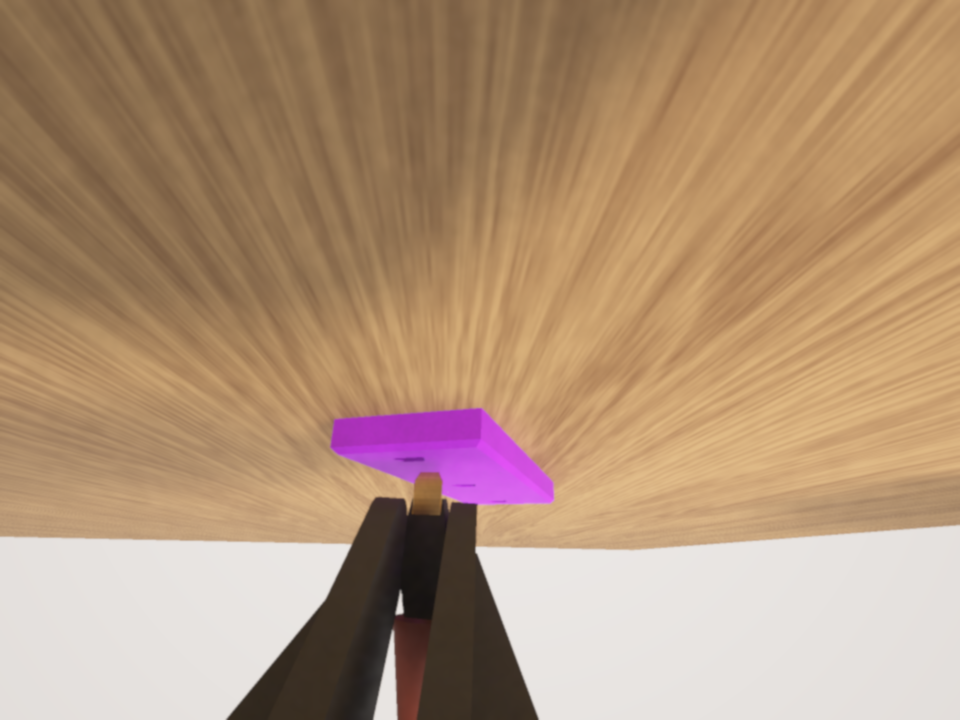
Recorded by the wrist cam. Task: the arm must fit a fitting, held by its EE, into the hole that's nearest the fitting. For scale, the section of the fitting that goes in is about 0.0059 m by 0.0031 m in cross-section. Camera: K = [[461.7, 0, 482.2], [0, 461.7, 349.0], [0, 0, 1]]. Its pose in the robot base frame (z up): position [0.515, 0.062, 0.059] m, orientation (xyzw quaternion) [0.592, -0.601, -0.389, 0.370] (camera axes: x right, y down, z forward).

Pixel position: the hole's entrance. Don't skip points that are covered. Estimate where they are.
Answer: (411, 459)

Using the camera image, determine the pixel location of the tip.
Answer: (431, 472)

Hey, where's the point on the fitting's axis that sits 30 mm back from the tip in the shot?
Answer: (420, 647)

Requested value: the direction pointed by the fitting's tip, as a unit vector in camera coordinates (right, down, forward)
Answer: [0.03, -0.94, 0.33]

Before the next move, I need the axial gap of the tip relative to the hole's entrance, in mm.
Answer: 3 mm

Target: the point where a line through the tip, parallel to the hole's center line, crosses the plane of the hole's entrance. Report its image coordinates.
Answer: (432, 459)

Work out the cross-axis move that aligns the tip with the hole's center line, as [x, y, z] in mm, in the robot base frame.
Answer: [-0.3, 4.3, 0.0]

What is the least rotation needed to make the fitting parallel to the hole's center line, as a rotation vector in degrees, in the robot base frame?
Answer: [1, 6, 0]

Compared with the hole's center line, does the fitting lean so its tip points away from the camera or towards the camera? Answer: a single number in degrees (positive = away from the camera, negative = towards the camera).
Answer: -6
